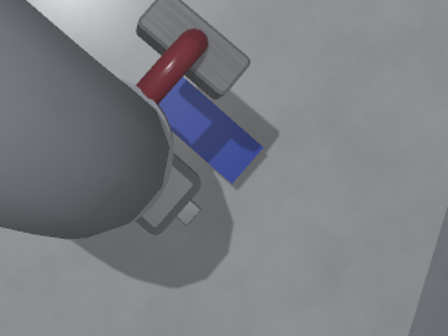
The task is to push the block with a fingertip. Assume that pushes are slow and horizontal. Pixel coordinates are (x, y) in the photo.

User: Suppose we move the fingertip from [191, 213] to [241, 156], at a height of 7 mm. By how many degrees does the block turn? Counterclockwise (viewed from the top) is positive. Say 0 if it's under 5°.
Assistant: 28
